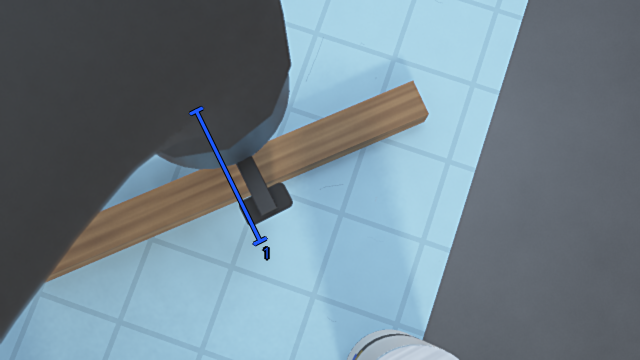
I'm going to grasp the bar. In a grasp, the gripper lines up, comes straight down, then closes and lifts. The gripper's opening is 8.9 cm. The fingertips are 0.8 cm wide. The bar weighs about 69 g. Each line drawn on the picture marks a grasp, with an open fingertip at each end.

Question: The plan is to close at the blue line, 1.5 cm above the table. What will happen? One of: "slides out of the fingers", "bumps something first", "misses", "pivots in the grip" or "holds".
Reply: holds
